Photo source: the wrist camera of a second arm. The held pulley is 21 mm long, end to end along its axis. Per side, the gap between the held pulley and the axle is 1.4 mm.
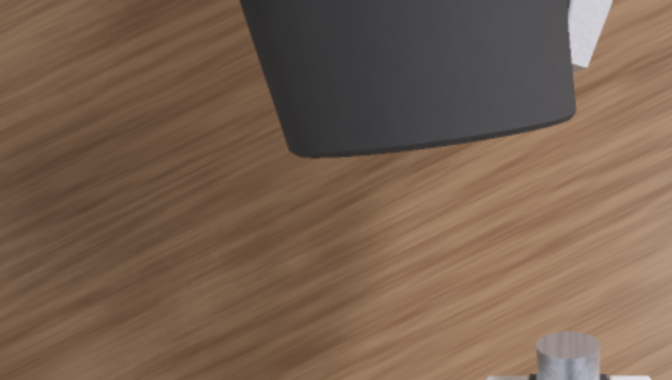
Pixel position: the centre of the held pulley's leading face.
(438, 133)

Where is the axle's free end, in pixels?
(568, 344)

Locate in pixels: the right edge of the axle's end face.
(599, 342)

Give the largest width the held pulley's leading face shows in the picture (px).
287

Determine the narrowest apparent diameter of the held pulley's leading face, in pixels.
24

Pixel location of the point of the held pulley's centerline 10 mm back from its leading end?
(423, 62)

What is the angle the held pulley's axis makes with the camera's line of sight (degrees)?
86

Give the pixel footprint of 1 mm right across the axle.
6.8

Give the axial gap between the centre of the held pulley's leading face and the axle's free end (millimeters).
27

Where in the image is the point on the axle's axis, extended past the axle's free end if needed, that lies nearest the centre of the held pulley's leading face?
(568, 150)

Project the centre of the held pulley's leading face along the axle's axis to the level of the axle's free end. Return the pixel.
(454, 291)

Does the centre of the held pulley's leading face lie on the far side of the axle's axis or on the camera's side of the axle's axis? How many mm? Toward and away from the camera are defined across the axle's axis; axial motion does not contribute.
25 mm to the far side

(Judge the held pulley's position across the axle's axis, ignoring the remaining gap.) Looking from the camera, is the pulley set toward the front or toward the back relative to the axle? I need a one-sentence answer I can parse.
It is set toward the back.

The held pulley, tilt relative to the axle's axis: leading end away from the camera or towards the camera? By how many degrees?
0°

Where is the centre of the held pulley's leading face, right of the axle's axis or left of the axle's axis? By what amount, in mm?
18 mm left

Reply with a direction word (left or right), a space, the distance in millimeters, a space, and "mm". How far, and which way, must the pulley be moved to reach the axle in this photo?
right 18 mm

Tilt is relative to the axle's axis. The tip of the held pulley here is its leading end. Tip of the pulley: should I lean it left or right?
Left.

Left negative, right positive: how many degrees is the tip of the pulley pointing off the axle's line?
6°
